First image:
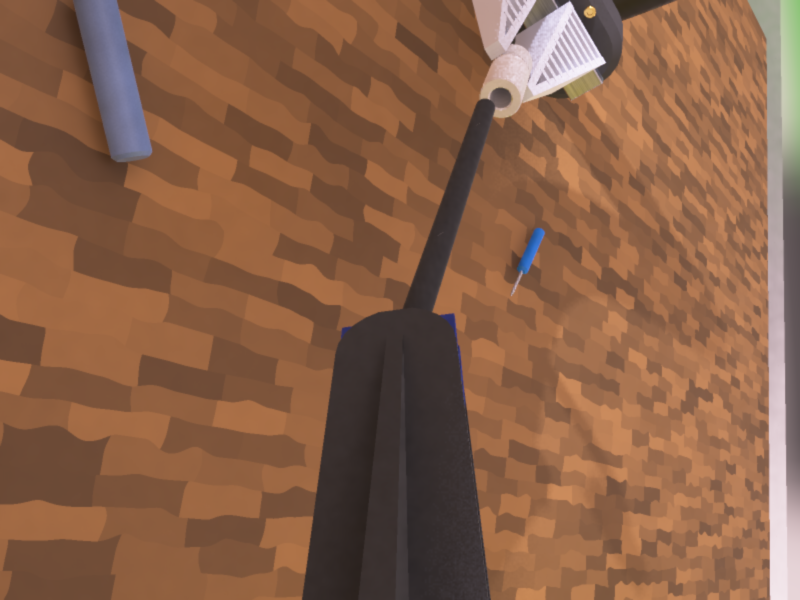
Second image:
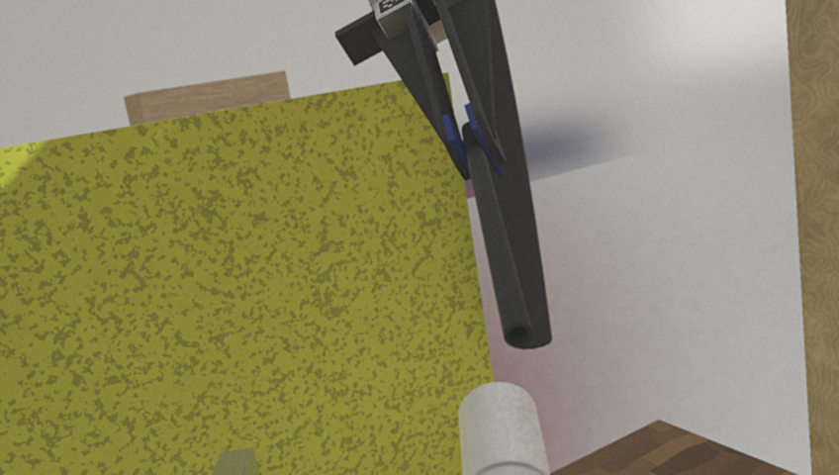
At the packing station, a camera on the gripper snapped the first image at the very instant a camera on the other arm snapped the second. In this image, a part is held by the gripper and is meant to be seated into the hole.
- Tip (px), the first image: (485, 107)
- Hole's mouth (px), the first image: (500, 98)
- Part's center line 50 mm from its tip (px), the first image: (456, 193)
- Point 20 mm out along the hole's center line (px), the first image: (490, 125)
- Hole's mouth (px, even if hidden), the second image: (497, 412)
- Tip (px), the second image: (518, 335)
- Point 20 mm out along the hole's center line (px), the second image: (488, 350)
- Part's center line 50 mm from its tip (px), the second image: (493, 229)
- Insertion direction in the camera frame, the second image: [0.00, 0.44, -0.90]
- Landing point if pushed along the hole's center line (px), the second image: (531, 401)
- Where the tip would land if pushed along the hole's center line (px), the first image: (496, 79)

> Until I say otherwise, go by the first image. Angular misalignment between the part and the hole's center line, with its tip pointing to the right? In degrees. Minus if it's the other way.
-1

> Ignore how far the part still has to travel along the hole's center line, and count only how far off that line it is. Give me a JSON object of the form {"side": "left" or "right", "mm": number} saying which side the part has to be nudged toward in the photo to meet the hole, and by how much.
{"side": "right", "mm": 3.5}

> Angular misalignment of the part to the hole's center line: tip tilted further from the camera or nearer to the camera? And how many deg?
0°

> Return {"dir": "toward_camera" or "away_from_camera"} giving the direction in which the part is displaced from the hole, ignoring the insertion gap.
{"dir": "toward_camera"}

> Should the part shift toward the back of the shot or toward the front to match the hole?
Toward the back
